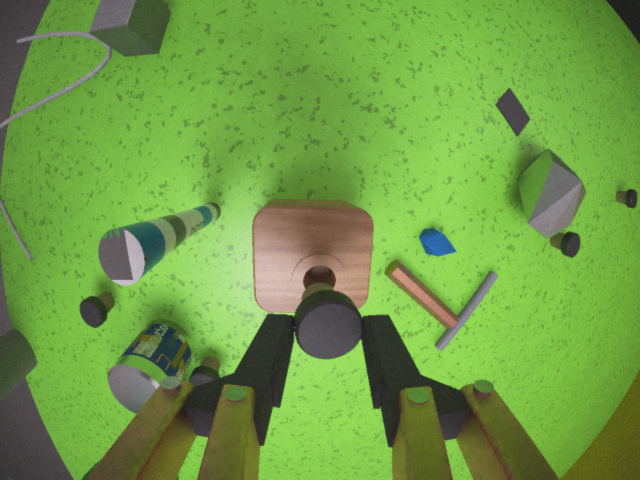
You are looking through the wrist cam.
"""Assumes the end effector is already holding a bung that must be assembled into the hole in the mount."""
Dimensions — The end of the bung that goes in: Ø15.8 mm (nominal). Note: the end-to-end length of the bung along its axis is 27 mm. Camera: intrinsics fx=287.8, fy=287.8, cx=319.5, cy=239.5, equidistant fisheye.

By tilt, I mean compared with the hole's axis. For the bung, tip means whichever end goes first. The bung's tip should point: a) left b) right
b

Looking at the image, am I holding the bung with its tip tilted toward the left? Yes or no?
Yes

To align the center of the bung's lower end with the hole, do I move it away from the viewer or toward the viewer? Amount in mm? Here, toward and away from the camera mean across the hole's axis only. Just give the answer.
away, 3.6 mm

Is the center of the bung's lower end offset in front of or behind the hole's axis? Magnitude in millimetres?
in front, 3.6 mm
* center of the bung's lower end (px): [319, 299]
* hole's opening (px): [319, 280]
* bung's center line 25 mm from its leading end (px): [329, 330]
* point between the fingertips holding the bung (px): [328, 327]
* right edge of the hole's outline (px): [335, 276]
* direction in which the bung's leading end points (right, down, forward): [-0.14, -0.21, 0.97]
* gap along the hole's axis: 28.2 mm
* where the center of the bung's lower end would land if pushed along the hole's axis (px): [313, 275]
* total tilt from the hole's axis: 2 degrees
